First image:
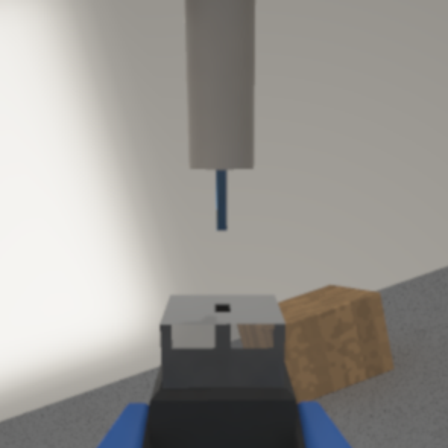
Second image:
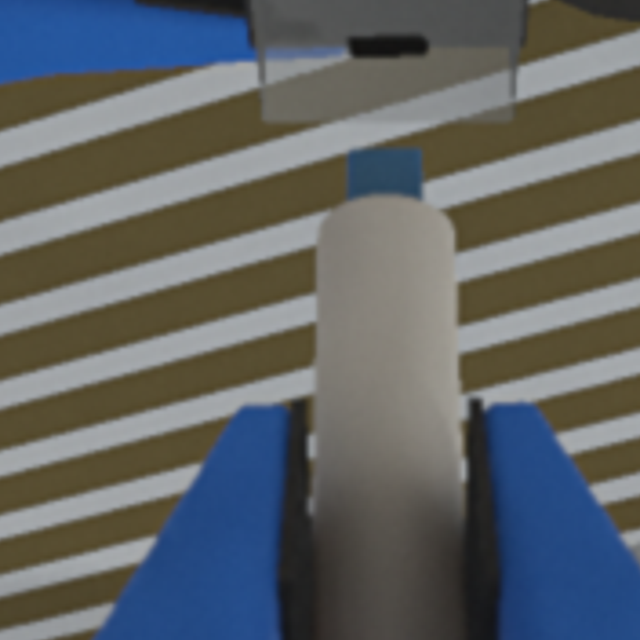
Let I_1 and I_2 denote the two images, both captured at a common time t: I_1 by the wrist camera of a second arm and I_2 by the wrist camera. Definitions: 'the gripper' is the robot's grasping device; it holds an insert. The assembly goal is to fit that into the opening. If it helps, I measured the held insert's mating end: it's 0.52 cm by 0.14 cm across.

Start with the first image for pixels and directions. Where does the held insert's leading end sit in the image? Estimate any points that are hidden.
(221, 229)
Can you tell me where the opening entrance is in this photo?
(222, 308)
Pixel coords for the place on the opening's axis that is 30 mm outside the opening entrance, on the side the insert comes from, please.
(220, 50)
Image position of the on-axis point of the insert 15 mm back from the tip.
(220, 97)
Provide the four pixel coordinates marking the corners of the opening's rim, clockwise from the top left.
(214, 303), (230, 303), (230, 312), (214, 312)
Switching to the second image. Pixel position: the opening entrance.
(387, 46)
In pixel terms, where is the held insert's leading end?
(384, 154)
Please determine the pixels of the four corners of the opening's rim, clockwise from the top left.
(346, 35), (428, 35), (428, 57), (347, 57)
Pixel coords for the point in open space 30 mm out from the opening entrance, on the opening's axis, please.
(391, 393)
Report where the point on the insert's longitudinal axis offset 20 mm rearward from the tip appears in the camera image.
(387, 395)
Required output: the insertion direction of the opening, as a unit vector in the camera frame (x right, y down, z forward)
[-0.02, -0.88, 0.47]
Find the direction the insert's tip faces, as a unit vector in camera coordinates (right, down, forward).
[-0.01, -0.88, 0.47]
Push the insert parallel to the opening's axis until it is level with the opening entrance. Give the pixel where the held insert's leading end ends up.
(383, 46)
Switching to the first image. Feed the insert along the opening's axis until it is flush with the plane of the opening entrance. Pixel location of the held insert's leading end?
(222, 308)
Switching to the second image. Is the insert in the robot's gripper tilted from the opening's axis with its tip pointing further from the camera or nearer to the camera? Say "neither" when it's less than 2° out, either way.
neither
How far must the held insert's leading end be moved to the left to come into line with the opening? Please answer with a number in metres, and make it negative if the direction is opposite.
-0.0003
